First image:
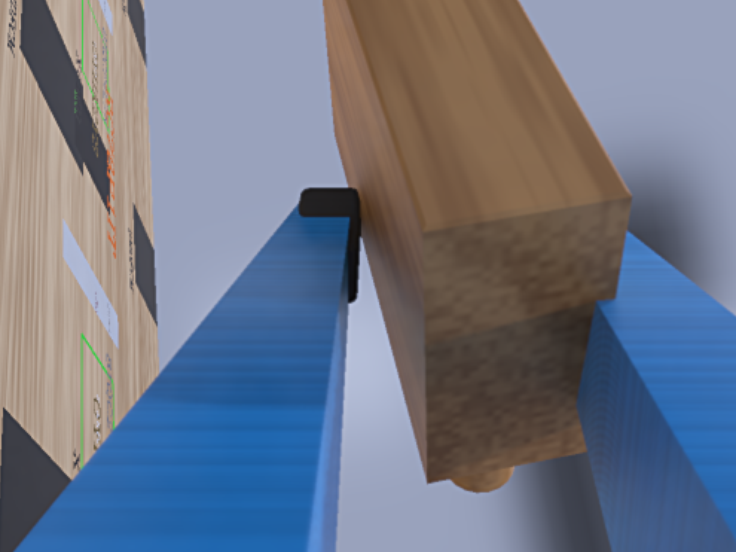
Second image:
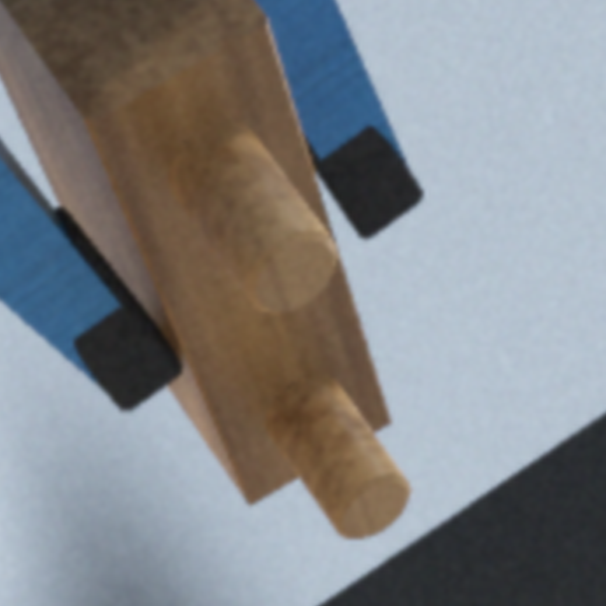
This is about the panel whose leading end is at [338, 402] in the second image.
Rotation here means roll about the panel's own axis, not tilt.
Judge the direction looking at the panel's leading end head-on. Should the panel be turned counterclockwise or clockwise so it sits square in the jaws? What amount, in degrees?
counterclockwise, 11°
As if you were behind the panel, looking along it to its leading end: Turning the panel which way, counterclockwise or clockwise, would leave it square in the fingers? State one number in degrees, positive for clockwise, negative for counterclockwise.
11
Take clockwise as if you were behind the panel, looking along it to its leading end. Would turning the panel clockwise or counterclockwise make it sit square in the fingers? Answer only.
clockwise
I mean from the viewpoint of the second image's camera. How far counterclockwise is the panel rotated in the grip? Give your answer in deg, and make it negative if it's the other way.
-11
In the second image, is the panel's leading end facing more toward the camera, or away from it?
toward
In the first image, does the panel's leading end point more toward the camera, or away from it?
away
